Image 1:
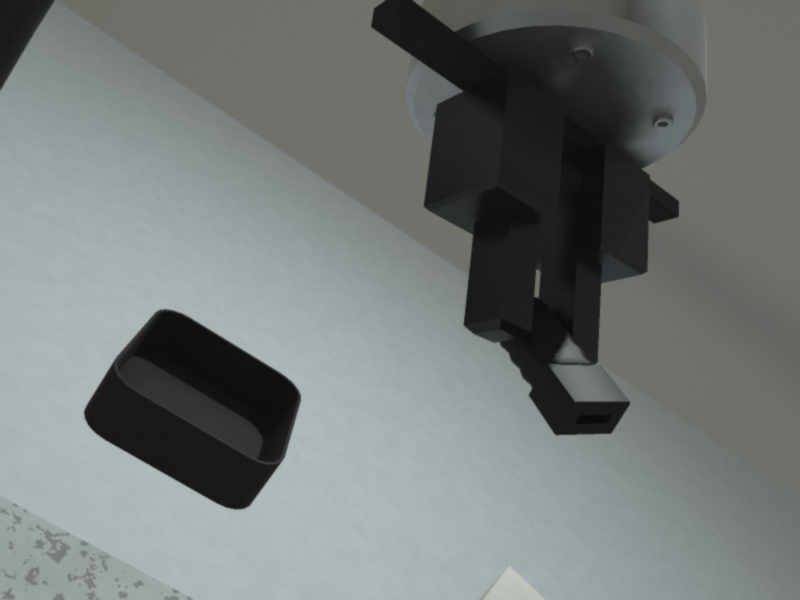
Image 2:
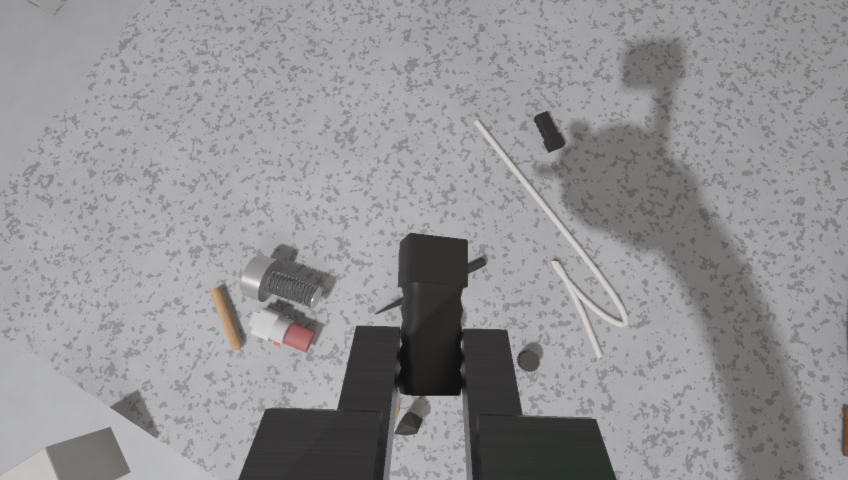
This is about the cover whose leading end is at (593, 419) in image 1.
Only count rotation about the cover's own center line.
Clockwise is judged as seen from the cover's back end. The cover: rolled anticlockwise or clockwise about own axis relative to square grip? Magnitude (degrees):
Clockwise, 19.3°
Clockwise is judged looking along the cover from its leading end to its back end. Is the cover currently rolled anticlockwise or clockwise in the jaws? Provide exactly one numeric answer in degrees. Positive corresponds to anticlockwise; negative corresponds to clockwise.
19.3
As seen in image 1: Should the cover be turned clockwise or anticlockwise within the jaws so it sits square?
Clockwise
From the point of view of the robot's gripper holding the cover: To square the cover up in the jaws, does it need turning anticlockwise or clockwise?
Anticlockwise
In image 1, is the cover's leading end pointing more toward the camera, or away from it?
Toward
